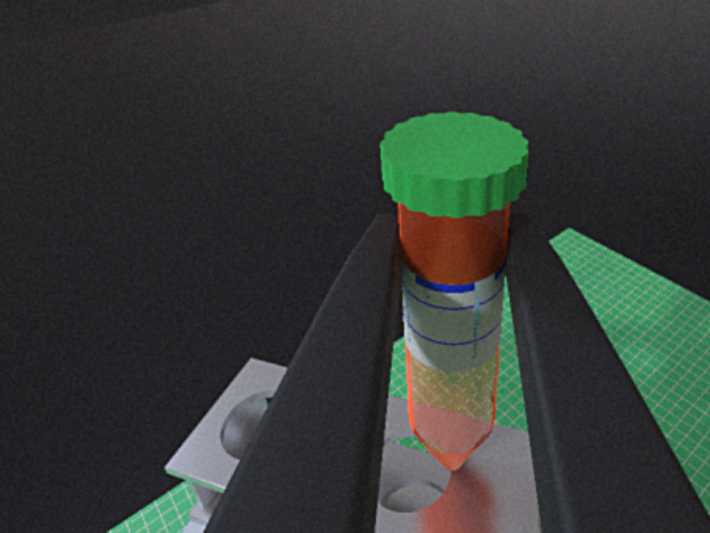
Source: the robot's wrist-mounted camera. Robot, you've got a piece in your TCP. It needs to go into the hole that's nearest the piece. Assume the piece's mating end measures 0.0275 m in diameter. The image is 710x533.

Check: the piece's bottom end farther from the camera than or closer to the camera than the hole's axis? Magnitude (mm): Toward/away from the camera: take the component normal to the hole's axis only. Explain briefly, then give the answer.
Leading end at [451, 460], hole at [408, 468]
Gap along the axis ≈ 0.3 mm
Pushed straight in, it lands at [451, 461]
Its miss has a component of 1.9 px farther from the camera
Scale that way ≈ 2.81 px/mm
Offset = 1.9 / 2.81 = 0.7 mm
=> 0.7 mm farther

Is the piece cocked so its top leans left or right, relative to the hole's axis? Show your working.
Leading end at [451, 460]
50 mm back along its center line: [452, 358]
If it were straight, that would be at [445, 358]
The difference has a component of 6.6 px right
At about 3.37 px/mm, that's 6.6 / 3.37 = 2.0 mm
Its top leans asin(2.0 / 50) = 2° that way, so its leading end points left
=> right
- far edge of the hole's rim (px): [406, 430]
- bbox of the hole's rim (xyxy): [365, 430, 451, 512]
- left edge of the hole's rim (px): [365, 474]
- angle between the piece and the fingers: 90°
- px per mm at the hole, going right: 3.0
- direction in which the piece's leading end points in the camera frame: [0.00, 0.87, 0.49]
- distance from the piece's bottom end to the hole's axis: 14.8 mm
